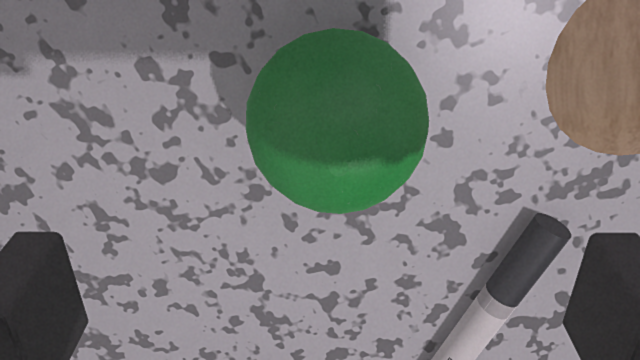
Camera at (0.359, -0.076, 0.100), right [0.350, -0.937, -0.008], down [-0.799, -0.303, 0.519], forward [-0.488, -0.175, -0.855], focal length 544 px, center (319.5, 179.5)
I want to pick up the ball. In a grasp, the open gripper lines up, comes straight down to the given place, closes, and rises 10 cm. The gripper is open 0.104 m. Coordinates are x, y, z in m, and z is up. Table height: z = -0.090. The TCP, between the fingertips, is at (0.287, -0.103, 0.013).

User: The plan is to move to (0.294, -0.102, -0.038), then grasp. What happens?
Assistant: It slips out of the fingers as they lift.

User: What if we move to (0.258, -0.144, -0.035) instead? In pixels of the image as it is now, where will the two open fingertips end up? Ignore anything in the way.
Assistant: (250, 277) and (572, 278)
